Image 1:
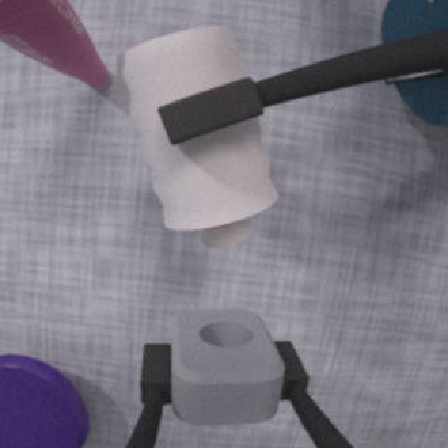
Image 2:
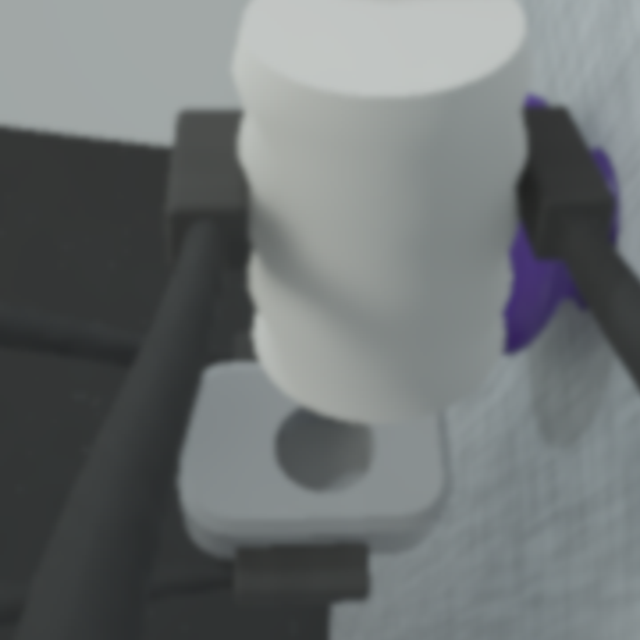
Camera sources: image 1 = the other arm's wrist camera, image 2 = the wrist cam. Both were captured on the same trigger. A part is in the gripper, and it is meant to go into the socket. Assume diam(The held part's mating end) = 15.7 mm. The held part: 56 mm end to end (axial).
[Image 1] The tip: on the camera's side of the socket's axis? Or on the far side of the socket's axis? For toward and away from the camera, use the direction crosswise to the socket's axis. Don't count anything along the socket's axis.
Far side
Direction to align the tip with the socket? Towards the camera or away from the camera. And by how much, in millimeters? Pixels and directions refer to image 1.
Towards, 5.6 mm
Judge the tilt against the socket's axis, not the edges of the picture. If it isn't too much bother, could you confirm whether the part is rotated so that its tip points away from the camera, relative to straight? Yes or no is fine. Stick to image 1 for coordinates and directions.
Yes
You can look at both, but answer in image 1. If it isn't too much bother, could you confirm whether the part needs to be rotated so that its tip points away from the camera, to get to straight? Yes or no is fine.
No
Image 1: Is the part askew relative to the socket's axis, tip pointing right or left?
Right
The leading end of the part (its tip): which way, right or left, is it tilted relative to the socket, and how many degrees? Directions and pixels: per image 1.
Right, 15°
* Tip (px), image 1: [228, 236]
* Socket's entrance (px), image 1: [226, 333]
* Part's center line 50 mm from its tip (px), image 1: [179, 65]
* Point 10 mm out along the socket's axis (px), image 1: [227, 303]
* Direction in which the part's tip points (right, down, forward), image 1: [0.29, 0.87, 0.39]
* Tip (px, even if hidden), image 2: [378, 372]
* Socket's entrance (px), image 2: [324, 446]
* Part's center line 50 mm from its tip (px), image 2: [383, 68]
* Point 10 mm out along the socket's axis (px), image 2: [329, 422]
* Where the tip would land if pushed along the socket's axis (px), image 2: [360, 446]
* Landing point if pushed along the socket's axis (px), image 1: [224, 325]
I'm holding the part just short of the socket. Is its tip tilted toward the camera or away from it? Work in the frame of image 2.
Toward the camera.
